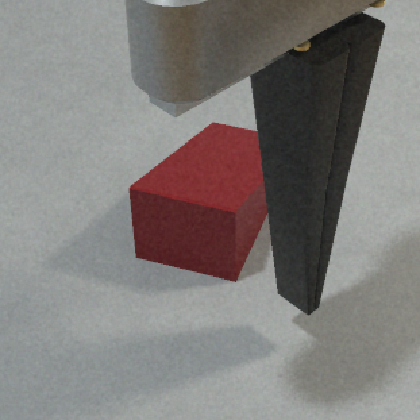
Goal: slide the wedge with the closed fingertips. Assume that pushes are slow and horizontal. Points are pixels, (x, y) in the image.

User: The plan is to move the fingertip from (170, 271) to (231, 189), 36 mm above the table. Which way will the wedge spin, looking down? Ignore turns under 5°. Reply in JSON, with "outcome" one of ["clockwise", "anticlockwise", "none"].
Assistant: {"outcome": "anticlockwise"}
